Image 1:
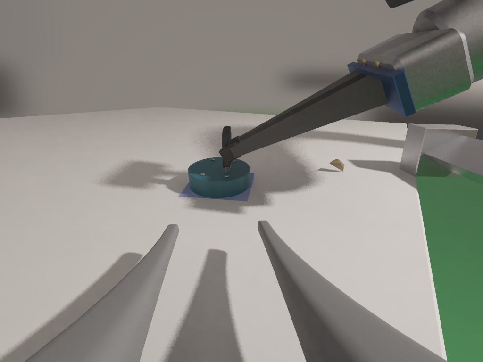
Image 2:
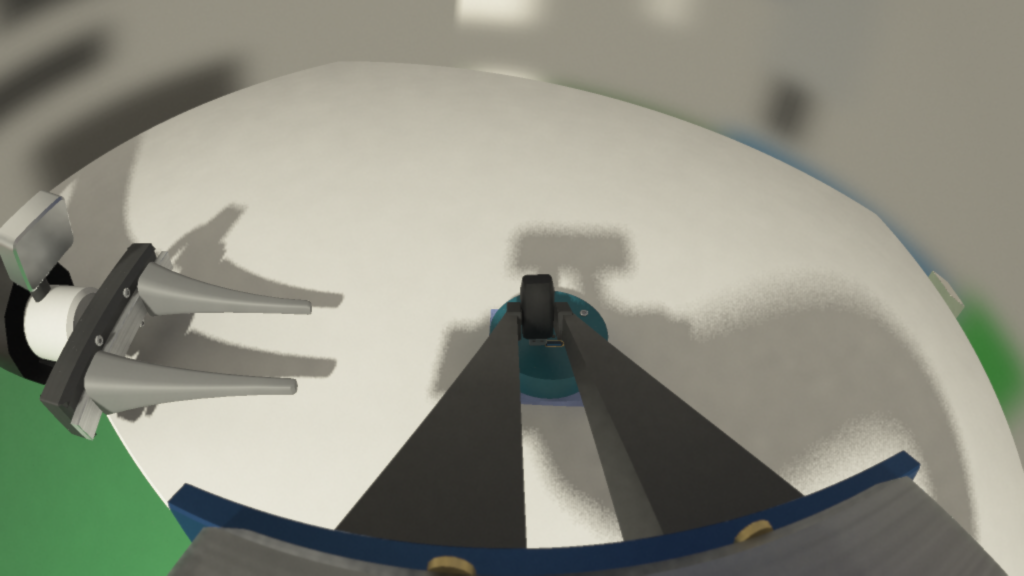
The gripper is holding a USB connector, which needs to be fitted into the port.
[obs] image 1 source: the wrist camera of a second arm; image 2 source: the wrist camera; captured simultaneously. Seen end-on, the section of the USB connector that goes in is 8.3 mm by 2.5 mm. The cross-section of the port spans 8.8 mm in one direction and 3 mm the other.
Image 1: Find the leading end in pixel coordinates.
(227, 170)
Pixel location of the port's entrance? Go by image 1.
(228, 167)
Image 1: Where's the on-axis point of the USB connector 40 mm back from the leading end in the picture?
(226, 128)
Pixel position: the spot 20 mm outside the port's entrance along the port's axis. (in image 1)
(227, 147)
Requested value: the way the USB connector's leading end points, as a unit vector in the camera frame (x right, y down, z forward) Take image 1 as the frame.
[-0.02, 0.87, 0.49]
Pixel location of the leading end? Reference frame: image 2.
(537, 343)
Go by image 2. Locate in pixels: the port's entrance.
(554, 343)
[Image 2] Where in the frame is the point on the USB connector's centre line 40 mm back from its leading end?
(537, 279)
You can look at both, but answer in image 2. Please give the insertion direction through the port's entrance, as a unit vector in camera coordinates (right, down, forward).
[0.00, 0.75, 0.67]
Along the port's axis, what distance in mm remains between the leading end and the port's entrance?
0 mm
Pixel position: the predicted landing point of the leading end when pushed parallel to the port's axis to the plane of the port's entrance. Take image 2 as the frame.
(537, 344)
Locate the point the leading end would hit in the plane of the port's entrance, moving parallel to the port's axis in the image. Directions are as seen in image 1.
(227, 171)
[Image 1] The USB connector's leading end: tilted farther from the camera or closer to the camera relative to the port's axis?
Farther
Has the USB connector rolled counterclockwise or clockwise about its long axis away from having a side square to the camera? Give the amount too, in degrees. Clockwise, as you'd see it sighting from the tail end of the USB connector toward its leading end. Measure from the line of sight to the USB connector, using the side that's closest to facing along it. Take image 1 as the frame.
Can't tell exactly from this view: somewhere between 27° clockwise and 24° counterclockwise. I'd look again from closer, or from another side.
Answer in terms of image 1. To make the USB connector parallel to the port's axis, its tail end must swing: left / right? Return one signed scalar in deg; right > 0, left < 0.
-1
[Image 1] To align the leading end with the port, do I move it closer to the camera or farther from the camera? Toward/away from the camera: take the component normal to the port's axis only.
Farther
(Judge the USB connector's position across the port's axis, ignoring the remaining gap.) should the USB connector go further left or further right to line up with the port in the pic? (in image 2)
further right
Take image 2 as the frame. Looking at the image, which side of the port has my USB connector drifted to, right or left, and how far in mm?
Left, 8 mm
